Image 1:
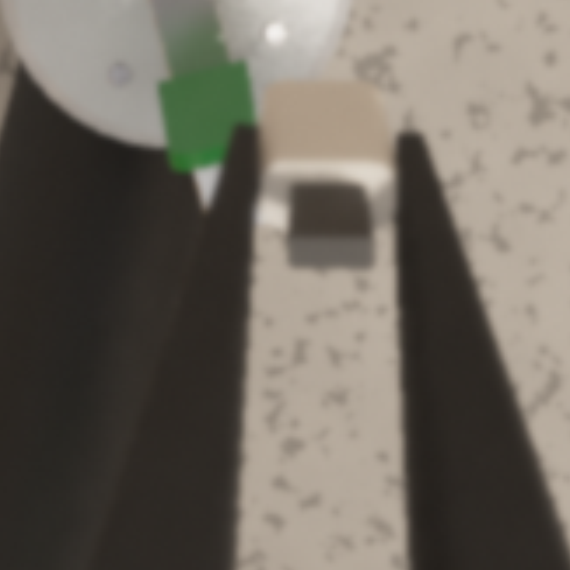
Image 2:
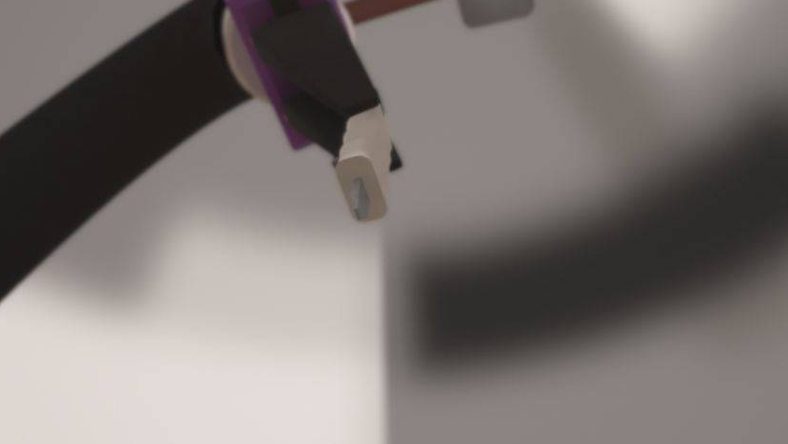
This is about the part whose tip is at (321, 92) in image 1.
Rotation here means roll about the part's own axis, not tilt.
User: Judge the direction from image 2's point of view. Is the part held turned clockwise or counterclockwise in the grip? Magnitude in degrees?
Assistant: 2 degrees clockwise
